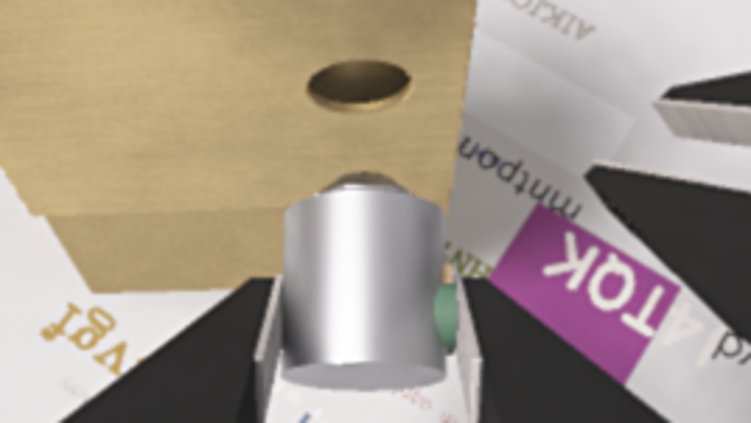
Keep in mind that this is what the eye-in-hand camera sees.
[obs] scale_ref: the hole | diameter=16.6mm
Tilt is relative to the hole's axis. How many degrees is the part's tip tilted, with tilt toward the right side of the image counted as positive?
3.0°
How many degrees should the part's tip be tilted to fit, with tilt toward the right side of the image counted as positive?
-3.0°
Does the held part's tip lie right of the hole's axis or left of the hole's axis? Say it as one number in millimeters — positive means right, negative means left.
0
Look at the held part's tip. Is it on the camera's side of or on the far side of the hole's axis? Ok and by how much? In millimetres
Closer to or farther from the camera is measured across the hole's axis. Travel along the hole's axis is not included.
0 mm
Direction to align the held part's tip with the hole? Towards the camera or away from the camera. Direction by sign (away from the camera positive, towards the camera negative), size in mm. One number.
0
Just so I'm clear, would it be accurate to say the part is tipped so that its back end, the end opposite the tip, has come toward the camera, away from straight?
No
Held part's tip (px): (364, 181)
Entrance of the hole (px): (359, 87)
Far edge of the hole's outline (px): (361, 112)
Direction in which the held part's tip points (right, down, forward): [0.03, -0.93, 0.36]
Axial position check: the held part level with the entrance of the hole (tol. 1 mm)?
No
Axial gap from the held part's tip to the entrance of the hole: 16 mm
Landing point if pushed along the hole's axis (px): (359, 87)
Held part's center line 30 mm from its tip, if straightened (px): (374, 370)
